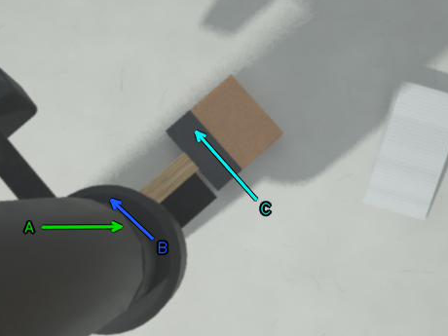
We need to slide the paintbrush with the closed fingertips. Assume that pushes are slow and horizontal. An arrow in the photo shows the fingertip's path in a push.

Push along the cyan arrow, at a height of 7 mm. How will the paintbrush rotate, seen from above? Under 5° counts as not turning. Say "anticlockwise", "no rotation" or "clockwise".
anticlockwise
